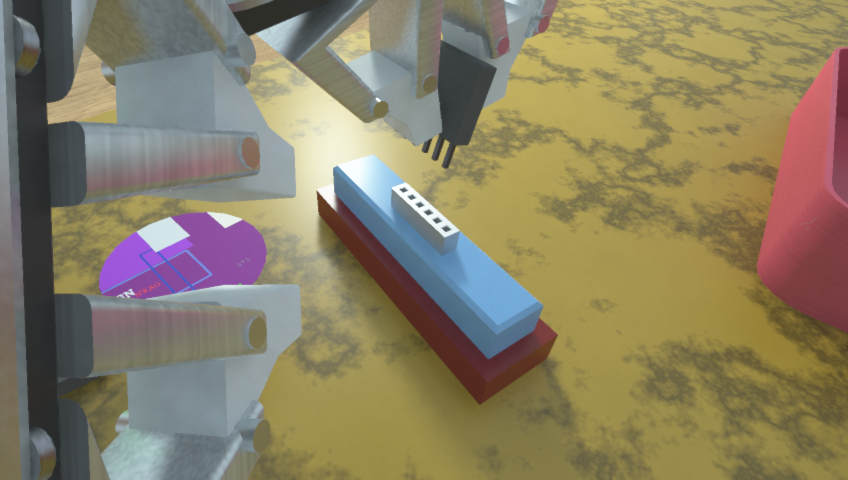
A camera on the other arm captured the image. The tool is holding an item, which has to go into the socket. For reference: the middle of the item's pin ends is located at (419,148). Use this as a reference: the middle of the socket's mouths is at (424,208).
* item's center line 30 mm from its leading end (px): (450,51)
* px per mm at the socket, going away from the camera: 1.7
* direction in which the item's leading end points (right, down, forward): [-0.28, 0.82, 0.51]
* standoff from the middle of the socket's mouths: 25.3 mm
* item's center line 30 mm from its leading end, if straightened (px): (428,52)
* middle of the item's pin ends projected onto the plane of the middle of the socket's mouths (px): (413,210)
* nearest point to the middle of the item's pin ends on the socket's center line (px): (431,146)

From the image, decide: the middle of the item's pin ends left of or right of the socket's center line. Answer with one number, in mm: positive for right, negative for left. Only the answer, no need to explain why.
-3.5

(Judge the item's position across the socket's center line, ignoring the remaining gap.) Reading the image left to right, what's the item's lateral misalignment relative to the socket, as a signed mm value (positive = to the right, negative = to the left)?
-3.5 mm

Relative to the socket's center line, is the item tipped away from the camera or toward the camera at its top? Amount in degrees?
away, 11.0°

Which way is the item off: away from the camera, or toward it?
toward

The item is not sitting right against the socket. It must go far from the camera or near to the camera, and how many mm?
Far from the camera, by 1.9 mm.
